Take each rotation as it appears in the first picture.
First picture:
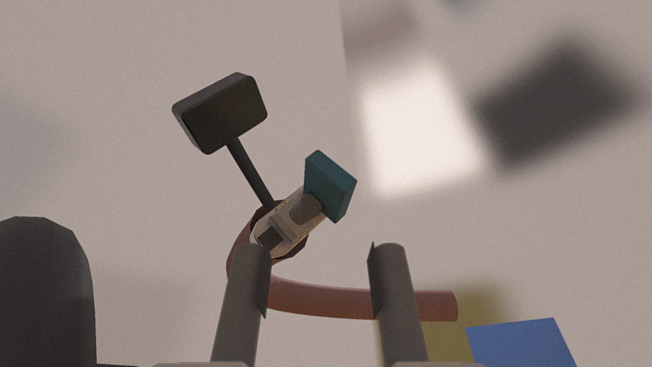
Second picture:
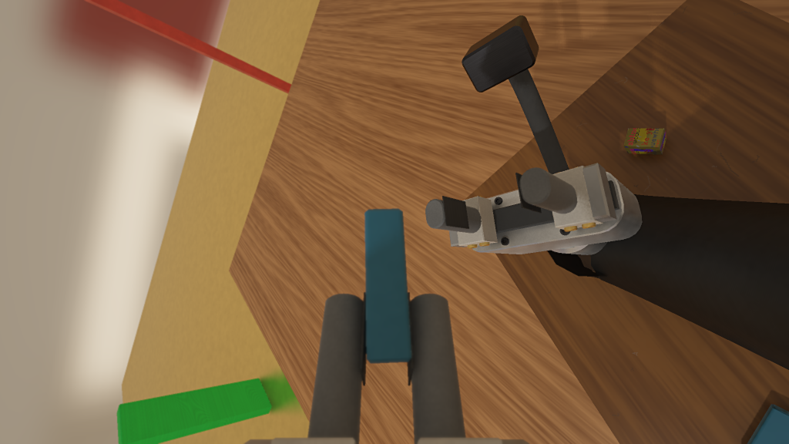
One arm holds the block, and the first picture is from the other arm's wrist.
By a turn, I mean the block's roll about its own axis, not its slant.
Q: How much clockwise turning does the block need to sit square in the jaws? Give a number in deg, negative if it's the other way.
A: 2

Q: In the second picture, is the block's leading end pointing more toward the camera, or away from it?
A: Away
